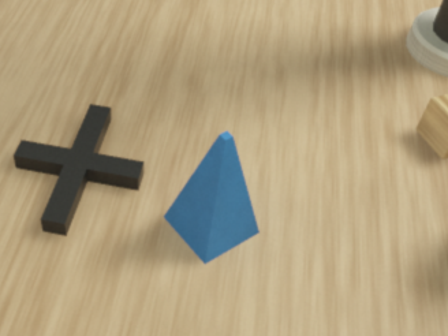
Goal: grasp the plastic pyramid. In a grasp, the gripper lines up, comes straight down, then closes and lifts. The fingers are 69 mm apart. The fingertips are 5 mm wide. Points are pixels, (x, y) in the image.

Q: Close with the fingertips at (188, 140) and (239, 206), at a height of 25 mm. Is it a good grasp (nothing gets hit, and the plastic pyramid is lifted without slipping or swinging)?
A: No
